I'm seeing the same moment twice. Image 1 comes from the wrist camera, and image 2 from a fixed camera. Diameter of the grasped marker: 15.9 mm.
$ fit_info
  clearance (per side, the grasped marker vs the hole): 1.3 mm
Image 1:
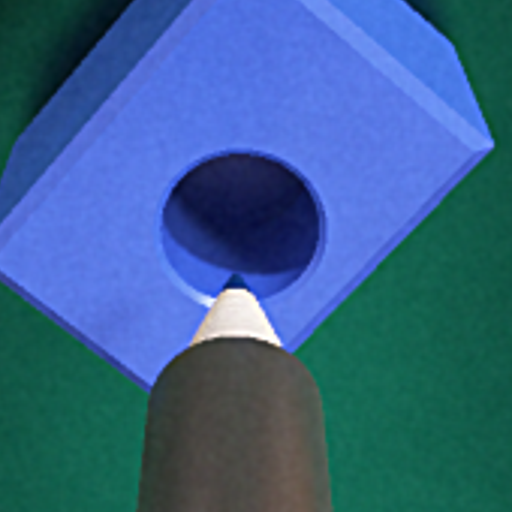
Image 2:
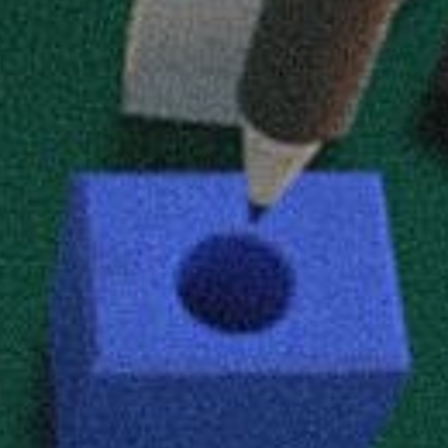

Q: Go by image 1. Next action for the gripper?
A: It's lined up and straight, so guide it straight in.
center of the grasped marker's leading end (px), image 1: [235, 280]
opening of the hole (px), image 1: [239, 232]
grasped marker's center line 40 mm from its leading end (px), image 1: [234, 462]
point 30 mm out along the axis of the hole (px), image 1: [239, 341]
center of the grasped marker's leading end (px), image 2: [253, 220]
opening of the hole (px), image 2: [233, 281]
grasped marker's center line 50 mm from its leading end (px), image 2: [321, 12]
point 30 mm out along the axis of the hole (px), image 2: [268, 174]
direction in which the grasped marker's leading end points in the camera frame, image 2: [-0.02, 0.45, 0.89]
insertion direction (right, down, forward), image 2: [-0.02, 0.45, 0.89]
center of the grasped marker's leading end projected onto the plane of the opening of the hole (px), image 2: [234, 276]
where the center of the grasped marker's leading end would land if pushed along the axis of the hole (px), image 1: [235, 225]
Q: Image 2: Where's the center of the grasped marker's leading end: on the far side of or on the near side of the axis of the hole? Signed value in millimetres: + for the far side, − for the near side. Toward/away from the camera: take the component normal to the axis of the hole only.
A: 1
